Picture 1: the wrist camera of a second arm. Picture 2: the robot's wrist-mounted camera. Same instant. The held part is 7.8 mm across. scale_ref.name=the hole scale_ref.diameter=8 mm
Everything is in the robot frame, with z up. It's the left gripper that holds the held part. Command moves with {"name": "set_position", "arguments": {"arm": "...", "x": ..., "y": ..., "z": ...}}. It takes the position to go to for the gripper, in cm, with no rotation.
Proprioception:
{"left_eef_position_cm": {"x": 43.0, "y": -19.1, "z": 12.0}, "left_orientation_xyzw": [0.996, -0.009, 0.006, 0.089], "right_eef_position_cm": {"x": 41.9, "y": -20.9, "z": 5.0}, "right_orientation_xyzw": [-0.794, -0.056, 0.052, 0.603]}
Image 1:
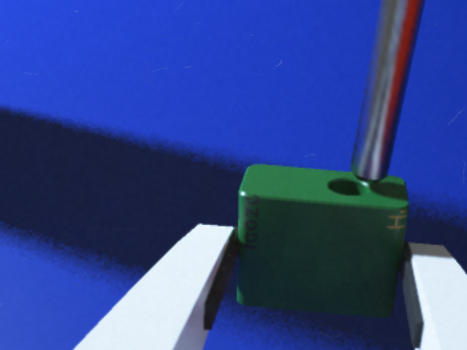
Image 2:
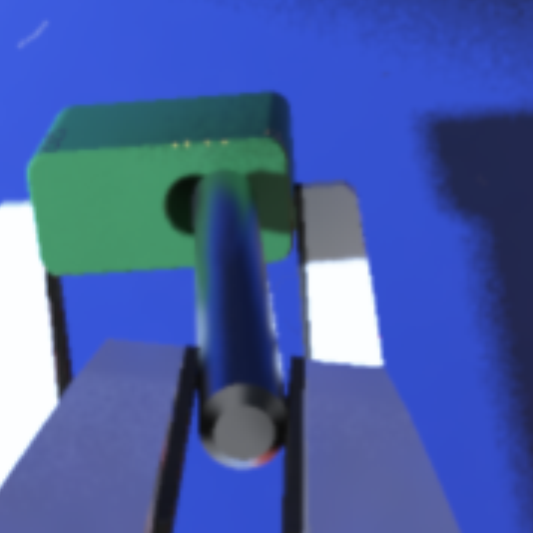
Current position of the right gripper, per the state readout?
{"x": 41.9, "y": -20.9, "z": 5.0}
